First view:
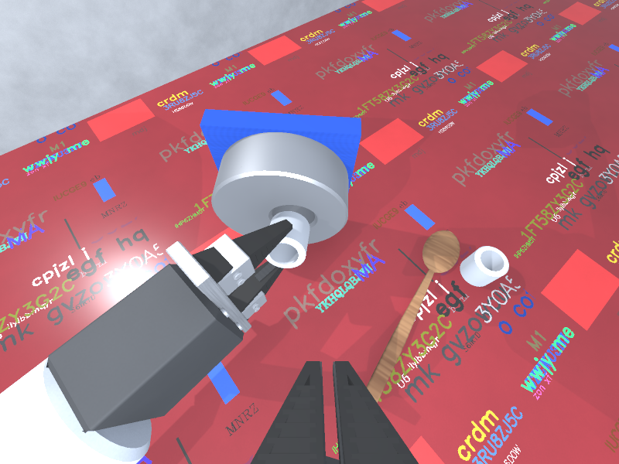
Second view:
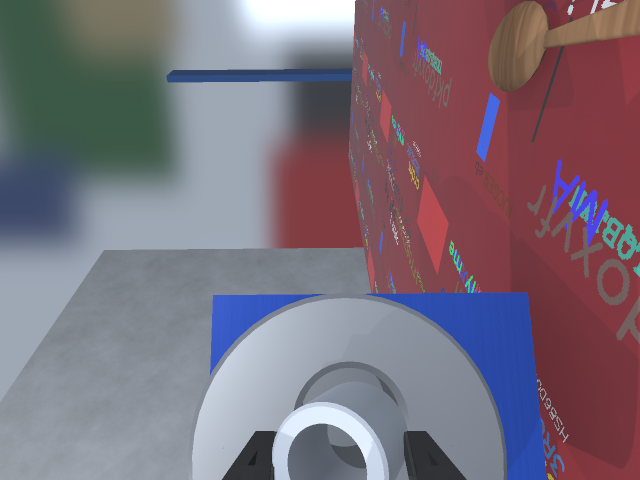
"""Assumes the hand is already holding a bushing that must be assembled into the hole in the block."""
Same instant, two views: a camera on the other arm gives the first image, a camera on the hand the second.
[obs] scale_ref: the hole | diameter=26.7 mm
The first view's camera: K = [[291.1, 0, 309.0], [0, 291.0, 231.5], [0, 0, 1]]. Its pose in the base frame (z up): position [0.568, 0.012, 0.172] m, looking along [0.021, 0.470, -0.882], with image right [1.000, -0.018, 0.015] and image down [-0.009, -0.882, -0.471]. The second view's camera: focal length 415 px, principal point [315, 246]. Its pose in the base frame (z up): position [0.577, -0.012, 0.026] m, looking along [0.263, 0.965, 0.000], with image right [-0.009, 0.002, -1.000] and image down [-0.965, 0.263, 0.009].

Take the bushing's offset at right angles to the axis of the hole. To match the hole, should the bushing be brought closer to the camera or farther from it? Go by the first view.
Closer
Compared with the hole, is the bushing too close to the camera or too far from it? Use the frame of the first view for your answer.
Too far
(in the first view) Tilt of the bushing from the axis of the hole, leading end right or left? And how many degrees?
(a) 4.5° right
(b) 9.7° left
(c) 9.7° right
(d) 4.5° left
a
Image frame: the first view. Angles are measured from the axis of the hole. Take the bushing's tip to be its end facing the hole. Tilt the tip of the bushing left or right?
Left
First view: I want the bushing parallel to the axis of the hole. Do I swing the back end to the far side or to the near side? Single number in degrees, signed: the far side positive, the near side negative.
21.2
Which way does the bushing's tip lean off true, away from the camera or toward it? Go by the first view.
Away
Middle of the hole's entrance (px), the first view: [293, 218]
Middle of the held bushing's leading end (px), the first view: [290, 227]
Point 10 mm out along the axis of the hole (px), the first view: [291, 232]
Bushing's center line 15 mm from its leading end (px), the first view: [286, 243]
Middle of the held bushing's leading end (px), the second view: [358, 432]
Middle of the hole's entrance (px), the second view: [350, 421]
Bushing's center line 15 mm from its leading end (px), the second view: [339, 453]
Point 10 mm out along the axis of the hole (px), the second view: [354, 431]
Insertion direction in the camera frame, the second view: [0.00, 0.18, 0.98]
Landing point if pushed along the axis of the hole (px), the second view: [356, 427]
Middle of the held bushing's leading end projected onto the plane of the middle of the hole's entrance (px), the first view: [291, 219]
